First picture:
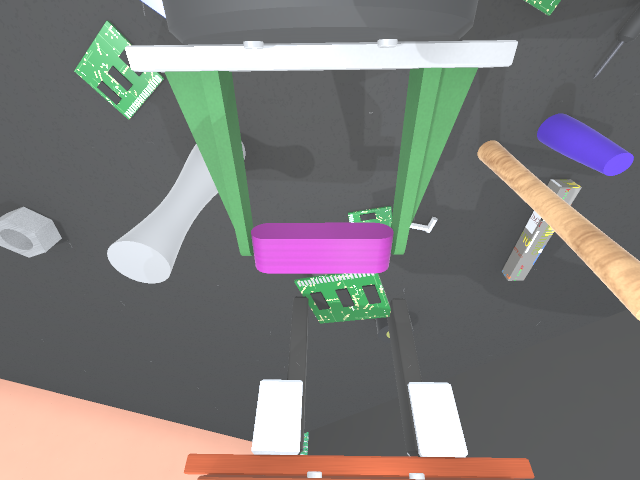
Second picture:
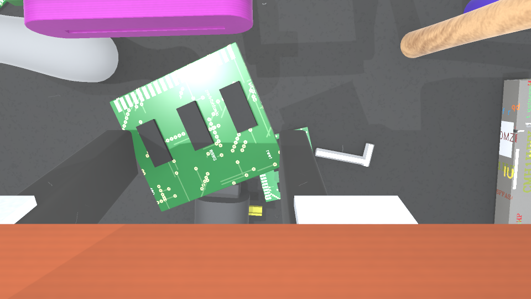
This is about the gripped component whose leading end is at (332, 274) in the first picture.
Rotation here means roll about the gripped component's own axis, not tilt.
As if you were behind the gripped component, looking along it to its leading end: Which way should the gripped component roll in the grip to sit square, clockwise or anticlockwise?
Clockwise

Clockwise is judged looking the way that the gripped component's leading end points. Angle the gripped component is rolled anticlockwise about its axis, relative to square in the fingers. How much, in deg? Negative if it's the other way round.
9
